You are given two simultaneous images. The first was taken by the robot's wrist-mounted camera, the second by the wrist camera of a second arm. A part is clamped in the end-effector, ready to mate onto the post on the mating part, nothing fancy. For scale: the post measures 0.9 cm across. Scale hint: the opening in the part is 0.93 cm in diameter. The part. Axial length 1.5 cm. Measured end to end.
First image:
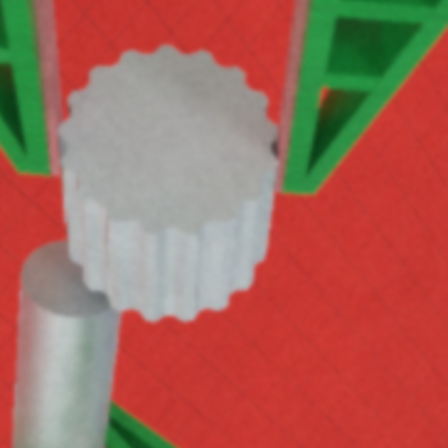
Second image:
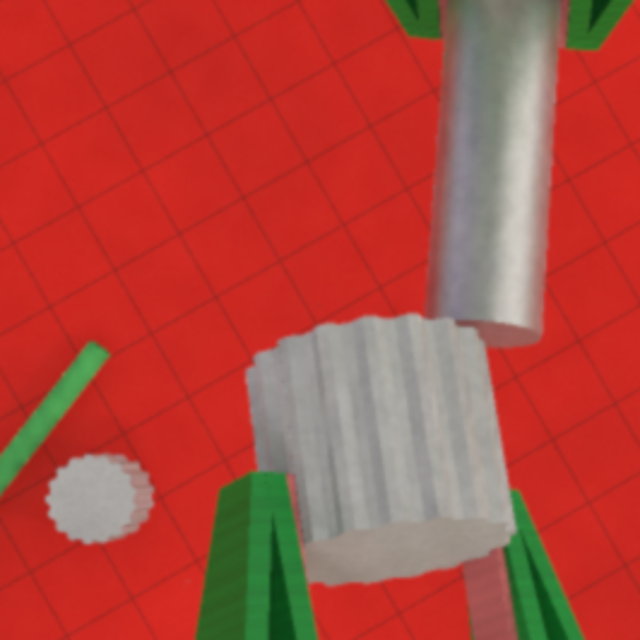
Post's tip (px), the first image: (73, 278)
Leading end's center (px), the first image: (167, 232)
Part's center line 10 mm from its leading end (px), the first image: (168, 170)
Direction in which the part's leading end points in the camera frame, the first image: [-0.08, 0.35, 0.93]
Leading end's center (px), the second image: (366, 360)
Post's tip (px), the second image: (482, 334)
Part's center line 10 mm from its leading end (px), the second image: (385, 489)
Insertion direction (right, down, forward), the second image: [0.05, -0.98, 0.20]
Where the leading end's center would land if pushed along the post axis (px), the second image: (369, 320)
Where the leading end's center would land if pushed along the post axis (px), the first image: (163, 255)
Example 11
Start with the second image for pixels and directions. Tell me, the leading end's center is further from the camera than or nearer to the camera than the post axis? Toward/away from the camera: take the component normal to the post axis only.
Nearer
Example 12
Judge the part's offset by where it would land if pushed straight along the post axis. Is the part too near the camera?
Yes
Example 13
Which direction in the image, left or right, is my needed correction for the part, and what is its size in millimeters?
Right, 8.4 mm
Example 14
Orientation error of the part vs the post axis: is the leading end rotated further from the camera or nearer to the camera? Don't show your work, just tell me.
Further
